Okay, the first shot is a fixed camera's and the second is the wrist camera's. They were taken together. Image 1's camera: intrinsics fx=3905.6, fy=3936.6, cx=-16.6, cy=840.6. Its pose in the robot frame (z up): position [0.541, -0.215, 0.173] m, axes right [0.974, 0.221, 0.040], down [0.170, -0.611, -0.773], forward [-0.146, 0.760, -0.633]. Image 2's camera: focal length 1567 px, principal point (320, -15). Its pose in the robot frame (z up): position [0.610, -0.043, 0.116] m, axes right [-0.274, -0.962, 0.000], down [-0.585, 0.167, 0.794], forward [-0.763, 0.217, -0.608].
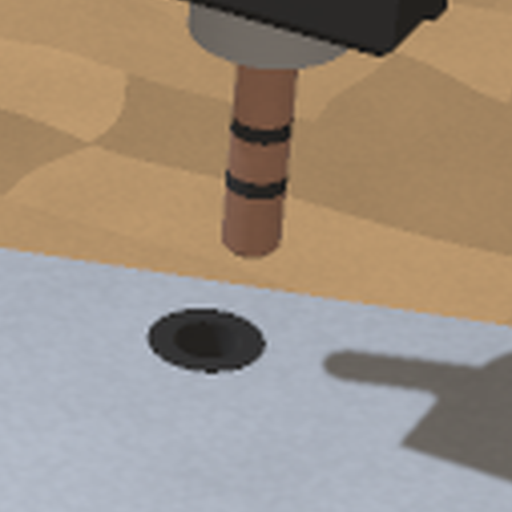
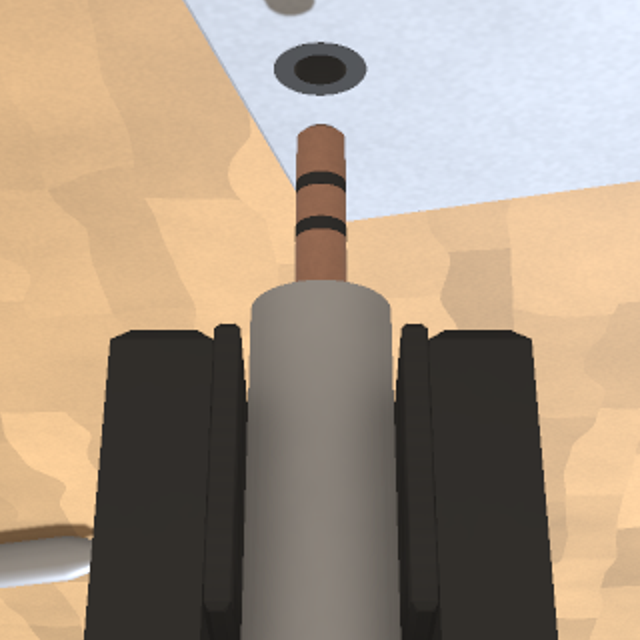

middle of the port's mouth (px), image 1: (206, 340)
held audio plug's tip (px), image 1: (250, 247)
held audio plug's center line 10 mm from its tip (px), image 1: (264, 93)
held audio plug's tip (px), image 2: (320, 133)
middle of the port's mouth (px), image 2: (320, 69)
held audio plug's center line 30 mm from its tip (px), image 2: (320, 555)
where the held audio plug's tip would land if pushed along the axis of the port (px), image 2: (320, 52)
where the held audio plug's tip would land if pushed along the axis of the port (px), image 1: (240, 352)

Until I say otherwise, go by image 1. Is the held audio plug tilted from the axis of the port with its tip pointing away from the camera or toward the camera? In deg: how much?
0.0°

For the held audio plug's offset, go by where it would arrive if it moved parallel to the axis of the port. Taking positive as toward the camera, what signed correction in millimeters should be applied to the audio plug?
-1 mm

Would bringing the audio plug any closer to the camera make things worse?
Yes

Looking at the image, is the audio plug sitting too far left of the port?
No

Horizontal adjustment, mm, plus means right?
-2 mm
